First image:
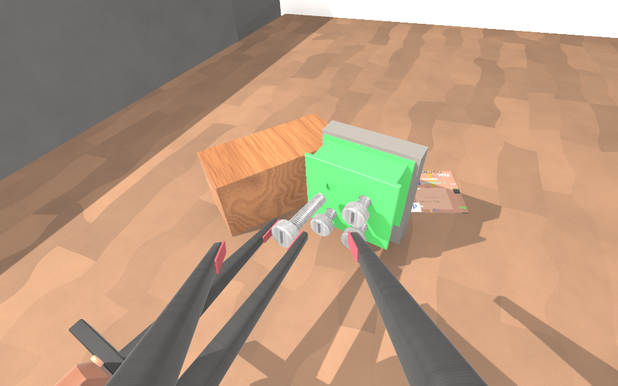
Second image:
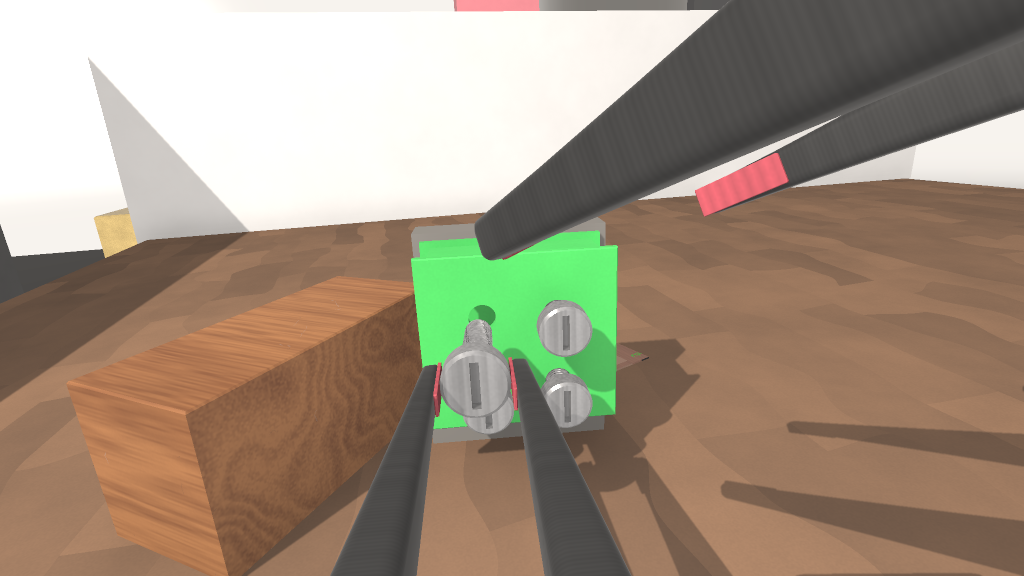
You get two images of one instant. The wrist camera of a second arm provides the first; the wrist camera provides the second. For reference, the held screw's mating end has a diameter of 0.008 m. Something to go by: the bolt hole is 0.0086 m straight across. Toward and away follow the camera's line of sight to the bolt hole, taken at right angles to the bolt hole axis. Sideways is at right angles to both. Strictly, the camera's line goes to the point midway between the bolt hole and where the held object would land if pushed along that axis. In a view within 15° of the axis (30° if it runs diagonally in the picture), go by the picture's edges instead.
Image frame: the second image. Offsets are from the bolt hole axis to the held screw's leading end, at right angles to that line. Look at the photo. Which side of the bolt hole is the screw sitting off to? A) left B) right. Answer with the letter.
A
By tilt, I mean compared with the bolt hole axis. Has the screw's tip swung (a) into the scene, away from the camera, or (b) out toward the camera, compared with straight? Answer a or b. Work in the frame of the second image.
a
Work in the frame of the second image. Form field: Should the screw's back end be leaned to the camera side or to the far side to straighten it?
The back end should be leaned 6° to the far side.
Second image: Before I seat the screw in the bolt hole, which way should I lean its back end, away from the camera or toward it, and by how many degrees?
Away from the camera, by 6 degrees.
